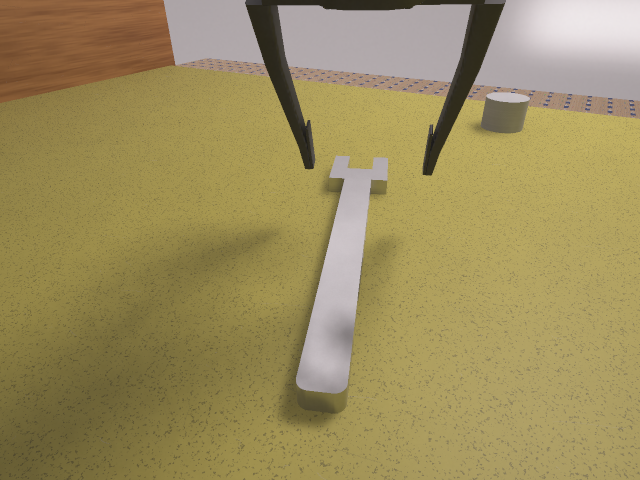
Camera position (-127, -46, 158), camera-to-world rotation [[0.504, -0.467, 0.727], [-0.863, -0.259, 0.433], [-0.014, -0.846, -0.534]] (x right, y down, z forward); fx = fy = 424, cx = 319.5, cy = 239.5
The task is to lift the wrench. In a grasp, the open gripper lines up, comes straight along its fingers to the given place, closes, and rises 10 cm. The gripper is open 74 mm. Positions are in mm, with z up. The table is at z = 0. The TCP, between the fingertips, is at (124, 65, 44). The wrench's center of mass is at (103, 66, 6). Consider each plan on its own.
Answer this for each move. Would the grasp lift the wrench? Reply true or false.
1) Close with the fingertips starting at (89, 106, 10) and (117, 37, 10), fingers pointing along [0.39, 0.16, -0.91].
true
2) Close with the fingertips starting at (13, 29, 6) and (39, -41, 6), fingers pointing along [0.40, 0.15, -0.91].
false
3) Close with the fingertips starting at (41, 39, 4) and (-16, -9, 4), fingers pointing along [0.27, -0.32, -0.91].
false
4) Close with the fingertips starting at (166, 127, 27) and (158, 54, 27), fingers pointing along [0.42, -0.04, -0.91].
false
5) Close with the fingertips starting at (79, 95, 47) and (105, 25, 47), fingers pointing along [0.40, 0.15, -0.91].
false
